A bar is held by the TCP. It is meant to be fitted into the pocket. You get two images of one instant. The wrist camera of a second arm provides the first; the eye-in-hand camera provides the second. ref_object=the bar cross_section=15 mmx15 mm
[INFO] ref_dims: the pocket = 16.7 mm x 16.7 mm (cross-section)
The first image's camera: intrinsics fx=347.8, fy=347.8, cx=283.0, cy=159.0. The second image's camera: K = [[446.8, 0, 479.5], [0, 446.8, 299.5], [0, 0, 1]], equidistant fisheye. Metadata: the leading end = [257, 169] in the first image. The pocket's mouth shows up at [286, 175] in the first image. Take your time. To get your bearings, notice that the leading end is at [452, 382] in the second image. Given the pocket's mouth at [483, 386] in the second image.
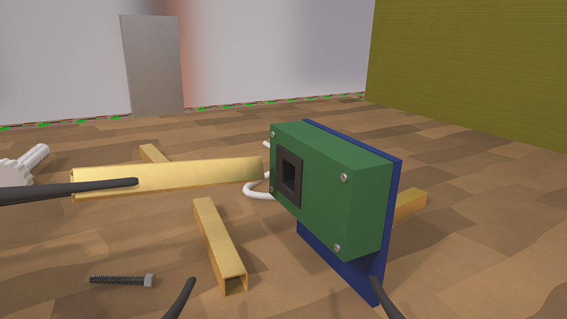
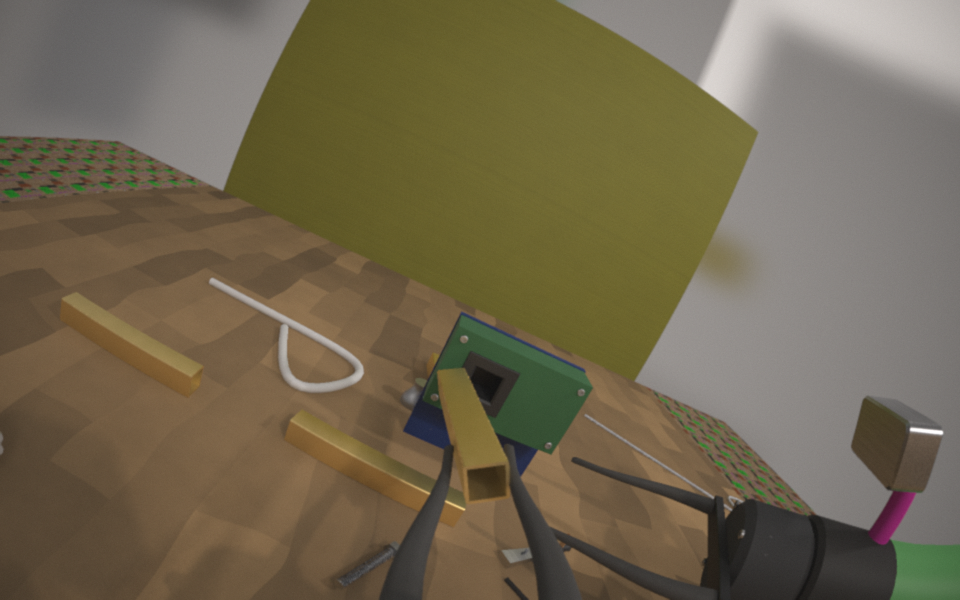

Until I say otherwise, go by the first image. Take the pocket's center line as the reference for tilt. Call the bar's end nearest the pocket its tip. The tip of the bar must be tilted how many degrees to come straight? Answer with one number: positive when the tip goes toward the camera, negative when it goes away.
+10°
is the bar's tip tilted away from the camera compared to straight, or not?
yes
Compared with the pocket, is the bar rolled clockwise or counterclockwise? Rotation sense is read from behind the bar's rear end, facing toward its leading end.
counterclockwise
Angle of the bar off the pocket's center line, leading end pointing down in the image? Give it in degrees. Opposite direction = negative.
4
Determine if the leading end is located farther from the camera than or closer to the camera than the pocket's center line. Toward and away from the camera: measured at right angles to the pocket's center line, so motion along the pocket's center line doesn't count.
farther
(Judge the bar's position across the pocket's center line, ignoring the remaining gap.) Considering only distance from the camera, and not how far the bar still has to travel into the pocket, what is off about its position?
It is too far from the camera
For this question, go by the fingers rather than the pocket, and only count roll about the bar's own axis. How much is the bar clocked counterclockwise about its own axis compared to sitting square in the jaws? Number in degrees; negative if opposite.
3
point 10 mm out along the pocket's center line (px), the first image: [272, 178]
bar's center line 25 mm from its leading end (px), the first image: [222, 172]
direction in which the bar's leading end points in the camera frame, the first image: [0.80, -0.06, 0.60]
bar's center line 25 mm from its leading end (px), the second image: [457, 399]
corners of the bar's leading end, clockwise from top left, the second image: [437, 370], [465, 367], [466, 393], [439, 396]
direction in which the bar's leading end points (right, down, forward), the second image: [-0.17, -0.15, 0.97]
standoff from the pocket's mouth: 11.8 mm
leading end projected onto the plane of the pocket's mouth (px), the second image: [453, 373]
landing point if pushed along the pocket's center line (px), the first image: [273, 166]
